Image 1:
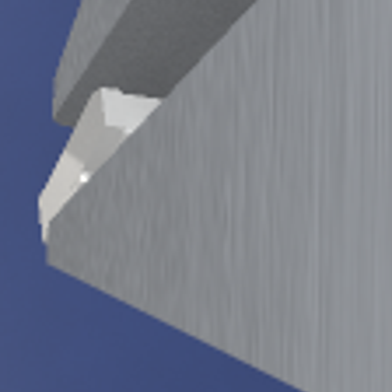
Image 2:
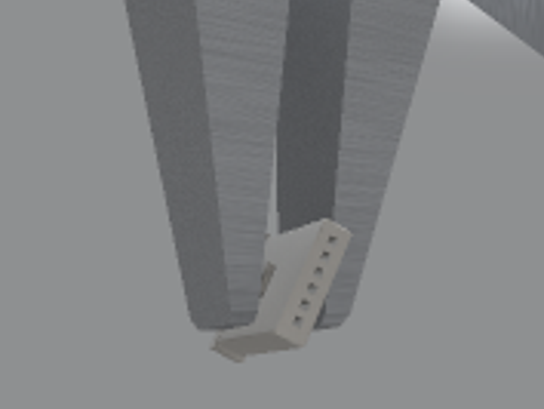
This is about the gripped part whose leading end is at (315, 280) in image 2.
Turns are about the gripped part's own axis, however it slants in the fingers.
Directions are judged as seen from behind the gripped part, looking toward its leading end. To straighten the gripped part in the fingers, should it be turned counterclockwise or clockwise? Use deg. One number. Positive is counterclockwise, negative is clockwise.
-24
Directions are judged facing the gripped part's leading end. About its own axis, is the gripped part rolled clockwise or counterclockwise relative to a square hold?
clockwise
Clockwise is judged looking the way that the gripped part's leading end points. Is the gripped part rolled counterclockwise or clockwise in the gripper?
counterclockwise
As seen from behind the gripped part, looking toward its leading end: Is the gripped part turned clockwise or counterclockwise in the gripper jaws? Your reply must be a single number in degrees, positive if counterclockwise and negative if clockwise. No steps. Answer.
24
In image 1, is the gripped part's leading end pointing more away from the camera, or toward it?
away
